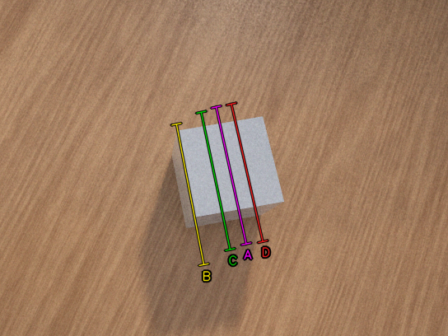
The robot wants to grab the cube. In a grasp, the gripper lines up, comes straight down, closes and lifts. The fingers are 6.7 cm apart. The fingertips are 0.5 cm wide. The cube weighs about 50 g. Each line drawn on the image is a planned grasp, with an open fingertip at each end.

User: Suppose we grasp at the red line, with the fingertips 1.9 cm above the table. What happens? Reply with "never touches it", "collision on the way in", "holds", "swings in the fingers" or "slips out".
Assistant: holds
